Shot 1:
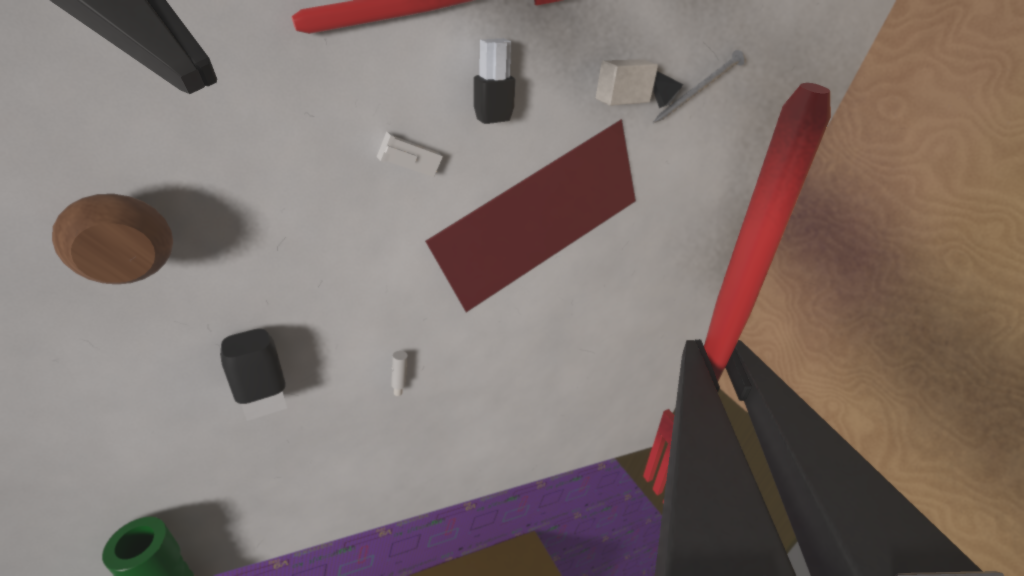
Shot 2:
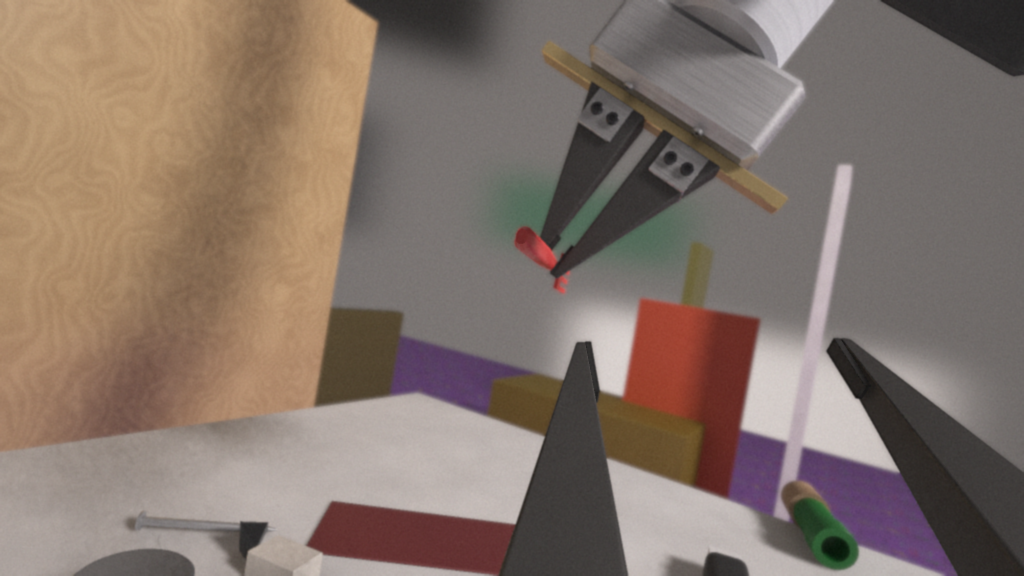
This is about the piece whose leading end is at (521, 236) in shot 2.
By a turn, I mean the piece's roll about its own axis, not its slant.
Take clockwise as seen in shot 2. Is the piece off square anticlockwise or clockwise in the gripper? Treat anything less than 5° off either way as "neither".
Anticlockwise
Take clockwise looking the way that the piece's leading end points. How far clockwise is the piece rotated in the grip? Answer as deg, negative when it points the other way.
24.6
